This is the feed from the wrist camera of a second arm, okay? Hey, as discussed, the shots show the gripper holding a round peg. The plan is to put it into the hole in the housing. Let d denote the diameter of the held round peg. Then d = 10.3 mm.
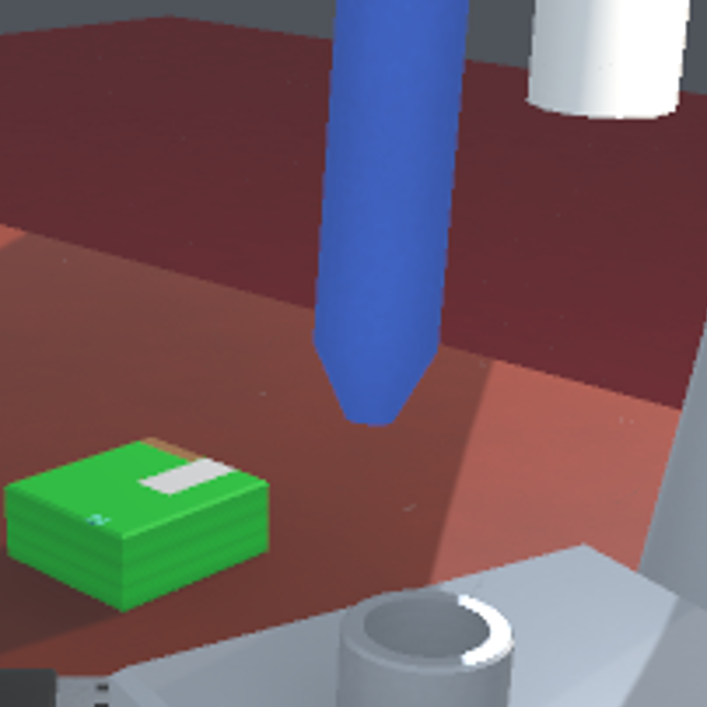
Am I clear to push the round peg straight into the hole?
Not yet. Tilt the round peg's top 9° to the near side, pivoting on its tip. Move the round peg 5.8 mm right and 5.2 mm to the near side. Then guide it straight in.
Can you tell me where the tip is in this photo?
(369, 420)
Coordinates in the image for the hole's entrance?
(427, 626)
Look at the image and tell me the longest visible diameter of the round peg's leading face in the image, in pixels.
47 px
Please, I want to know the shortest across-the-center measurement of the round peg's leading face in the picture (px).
9 px
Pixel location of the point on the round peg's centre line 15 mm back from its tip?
(384, 236)
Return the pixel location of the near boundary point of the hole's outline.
(426, 657)
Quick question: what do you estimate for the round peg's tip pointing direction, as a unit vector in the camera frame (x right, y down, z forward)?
[-0.07, 0.95, 0.30]
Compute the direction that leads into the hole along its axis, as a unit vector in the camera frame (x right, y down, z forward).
[-0.03, 0.89, 0.45]
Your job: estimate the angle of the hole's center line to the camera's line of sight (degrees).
63°
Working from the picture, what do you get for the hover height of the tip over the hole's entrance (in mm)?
16.4 mm
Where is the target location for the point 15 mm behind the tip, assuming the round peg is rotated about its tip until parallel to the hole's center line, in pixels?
(378, 241)
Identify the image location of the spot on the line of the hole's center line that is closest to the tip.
(439, 446)
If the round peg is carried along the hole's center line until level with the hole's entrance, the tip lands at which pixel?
(361, 595)
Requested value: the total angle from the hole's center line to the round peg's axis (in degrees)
10°
